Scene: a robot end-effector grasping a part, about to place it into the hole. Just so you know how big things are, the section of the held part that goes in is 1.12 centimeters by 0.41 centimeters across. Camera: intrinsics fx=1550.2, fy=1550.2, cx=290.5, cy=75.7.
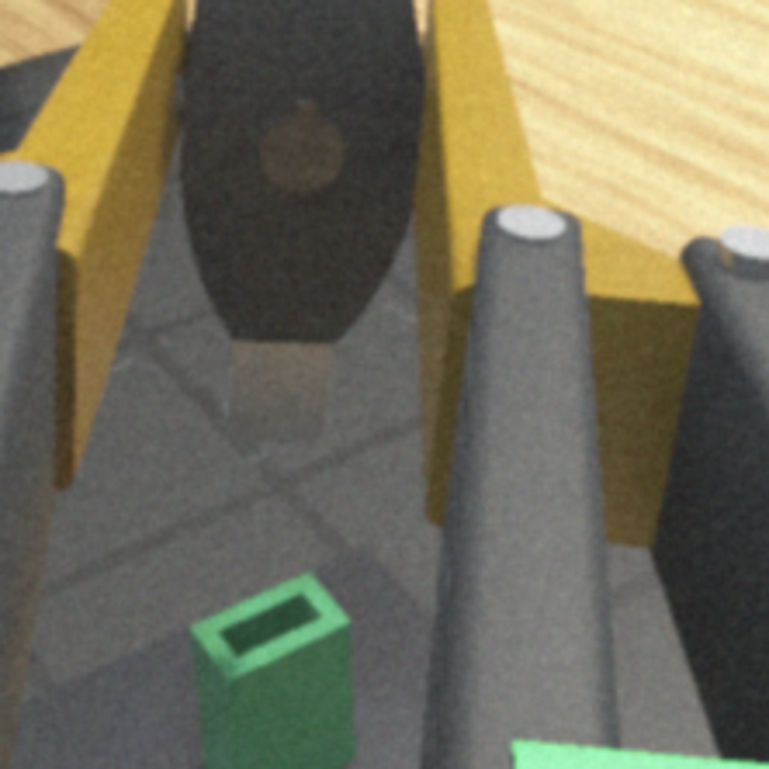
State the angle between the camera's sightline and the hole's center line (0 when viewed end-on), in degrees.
44
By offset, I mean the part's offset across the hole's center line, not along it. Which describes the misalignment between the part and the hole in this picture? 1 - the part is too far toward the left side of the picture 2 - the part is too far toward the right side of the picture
2
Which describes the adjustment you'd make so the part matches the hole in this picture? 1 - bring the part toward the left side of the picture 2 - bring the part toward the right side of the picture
1
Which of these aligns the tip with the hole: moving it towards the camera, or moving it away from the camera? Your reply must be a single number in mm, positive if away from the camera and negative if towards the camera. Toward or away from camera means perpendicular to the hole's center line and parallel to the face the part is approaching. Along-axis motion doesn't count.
-3.1
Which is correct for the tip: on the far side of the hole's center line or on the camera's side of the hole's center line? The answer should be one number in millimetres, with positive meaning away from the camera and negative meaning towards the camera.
3.1
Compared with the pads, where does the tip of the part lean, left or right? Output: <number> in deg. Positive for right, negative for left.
0
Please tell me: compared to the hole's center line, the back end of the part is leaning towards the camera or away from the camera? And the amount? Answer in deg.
3° away
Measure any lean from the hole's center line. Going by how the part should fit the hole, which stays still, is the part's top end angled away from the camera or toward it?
The top end is angled 3 degrees away from the camera.
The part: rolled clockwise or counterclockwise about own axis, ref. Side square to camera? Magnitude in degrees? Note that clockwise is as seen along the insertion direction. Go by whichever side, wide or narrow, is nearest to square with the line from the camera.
4° counterclockwise
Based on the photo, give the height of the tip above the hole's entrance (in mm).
26.4
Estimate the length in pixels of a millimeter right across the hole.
8.2
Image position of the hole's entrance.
(270,624)
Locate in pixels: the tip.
(274,435)
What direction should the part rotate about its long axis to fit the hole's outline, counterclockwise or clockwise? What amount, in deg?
28° counterclockwise
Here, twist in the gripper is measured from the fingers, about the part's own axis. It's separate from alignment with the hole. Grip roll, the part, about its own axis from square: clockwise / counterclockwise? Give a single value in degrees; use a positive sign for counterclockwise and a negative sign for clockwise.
5
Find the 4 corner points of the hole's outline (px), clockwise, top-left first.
(217,631), (302,591), (323,617), (236,658)
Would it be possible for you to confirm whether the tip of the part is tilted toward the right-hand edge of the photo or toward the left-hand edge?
It is tilted toward the left-hand edge.
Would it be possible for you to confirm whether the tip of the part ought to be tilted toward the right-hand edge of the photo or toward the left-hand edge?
It ought to be tilted toward the right-hand edge.
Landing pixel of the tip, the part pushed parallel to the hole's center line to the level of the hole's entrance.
(284,604)
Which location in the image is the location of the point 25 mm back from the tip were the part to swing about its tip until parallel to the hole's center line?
(263,253)
